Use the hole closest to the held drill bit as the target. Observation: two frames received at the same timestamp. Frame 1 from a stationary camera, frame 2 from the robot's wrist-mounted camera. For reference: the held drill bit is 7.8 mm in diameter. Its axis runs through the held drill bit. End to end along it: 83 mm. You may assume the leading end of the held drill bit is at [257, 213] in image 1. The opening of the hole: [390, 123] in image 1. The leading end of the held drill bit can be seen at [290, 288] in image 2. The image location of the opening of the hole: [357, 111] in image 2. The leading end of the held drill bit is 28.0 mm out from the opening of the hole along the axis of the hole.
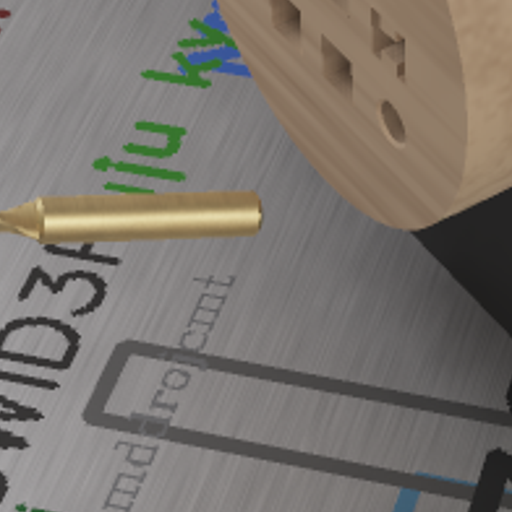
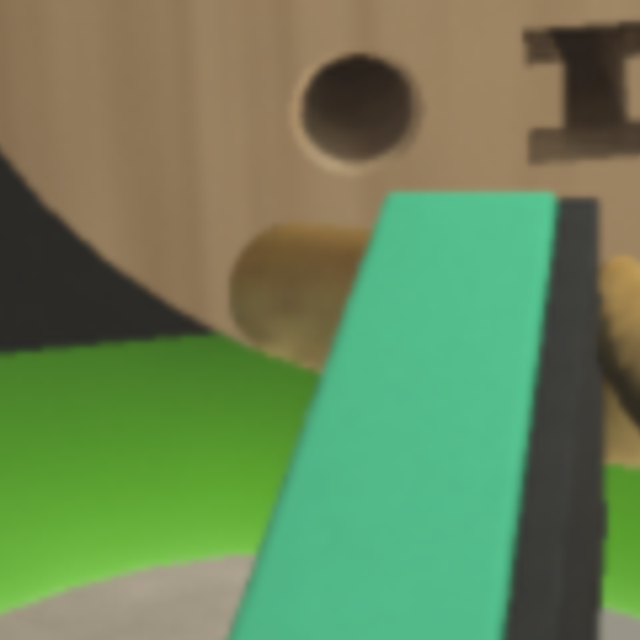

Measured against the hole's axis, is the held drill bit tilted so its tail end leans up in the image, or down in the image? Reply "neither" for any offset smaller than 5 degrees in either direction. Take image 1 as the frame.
Up

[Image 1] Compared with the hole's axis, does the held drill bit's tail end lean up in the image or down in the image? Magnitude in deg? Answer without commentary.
Up, 22 degrees

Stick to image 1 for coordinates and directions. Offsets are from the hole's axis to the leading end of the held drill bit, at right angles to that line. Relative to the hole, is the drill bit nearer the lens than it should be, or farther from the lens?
Farther

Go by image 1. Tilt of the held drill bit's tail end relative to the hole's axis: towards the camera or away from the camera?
Away

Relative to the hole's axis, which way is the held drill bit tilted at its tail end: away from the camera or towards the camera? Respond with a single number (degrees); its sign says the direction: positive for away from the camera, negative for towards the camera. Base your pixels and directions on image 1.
2

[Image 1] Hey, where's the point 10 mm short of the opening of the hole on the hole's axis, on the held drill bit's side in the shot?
[341, 146]

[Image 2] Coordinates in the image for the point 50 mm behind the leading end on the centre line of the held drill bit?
[557, 345]

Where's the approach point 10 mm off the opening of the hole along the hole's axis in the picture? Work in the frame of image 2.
[361, 157]

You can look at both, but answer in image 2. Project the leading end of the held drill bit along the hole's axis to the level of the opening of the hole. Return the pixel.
[290, 138]

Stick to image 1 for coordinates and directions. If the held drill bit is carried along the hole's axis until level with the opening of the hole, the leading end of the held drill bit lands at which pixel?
[396, 149]
